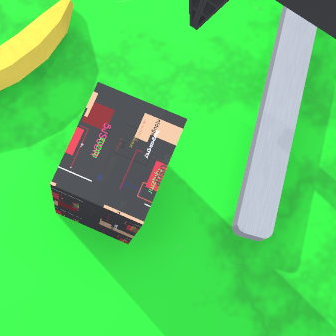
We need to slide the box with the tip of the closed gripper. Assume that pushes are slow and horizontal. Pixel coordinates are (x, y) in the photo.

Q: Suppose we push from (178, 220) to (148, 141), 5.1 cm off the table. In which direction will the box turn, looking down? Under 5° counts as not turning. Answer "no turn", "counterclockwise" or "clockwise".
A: counterclockwise
